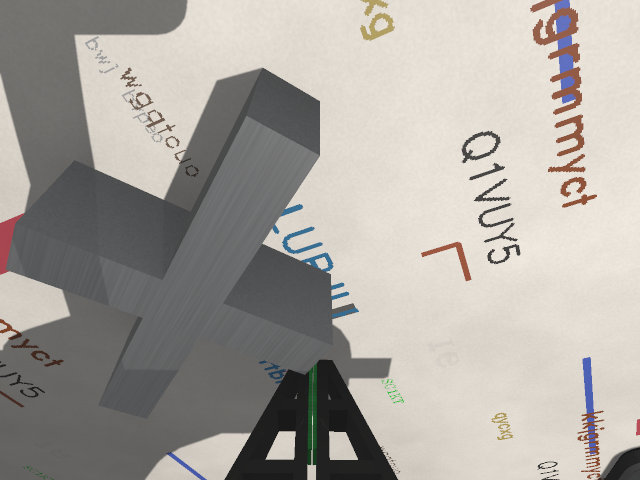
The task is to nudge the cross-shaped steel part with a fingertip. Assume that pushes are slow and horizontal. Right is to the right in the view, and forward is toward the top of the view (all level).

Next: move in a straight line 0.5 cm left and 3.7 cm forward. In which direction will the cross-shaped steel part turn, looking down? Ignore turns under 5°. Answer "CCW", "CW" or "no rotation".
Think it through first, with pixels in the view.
The push goes from [313, 369] to [294, 284].
In the view, it goes mostly up.
The center of mass is at [195, 272].
The push's line passes right of the center of mass.
Pushing up, right of the center of mass, turns it counterclockwise.
Answer: CCW
